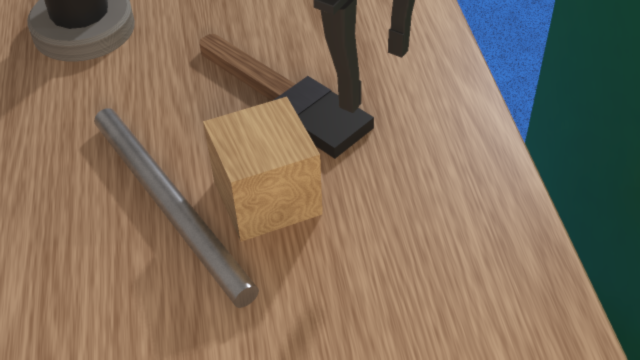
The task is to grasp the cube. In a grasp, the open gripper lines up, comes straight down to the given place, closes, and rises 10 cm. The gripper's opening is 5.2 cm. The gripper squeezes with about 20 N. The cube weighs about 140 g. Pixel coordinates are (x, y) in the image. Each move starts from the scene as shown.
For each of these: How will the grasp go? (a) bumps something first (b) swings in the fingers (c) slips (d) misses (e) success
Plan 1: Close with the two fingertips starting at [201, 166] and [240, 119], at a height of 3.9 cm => c
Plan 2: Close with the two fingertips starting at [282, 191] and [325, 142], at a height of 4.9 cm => c
